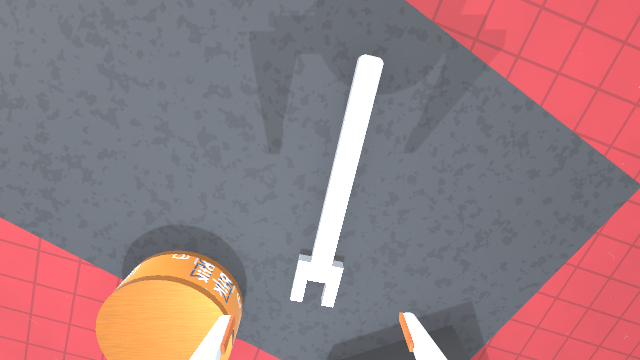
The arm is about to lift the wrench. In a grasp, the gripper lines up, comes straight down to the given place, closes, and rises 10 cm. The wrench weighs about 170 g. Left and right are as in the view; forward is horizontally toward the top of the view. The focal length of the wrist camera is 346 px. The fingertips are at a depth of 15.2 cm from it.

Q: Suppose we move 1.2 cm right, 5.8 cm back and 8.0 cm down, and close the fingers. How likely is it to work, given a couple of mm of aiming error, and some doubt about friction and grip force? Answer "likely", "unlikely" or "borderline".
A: unlikely
